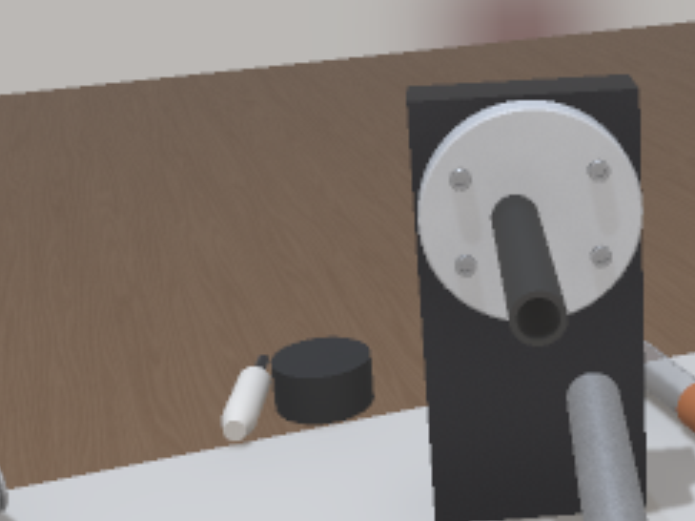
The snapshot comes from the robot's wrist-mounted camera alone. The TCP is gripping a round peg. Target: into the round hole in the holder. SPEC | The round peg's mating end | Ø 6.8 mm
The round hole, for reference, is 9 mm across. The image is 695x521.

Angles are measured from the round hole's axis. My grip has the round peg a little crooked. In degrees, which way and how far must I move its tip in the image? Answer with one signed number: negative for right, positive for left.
3°

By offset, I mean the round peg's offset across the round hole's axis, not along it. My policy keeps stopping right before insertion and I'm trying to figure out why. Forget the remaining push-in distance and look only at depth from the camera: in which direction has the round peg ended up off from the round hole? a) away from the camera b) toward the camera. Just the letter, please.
b

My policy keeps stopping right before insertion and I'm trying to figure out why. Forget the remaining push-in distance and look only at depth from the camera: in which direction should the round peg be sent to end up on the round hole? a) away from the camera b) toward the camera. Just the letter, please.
a

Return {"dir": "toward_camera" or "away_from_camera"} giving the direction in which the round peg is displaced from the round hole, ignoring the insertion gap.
{"dir": "toward_camera"}
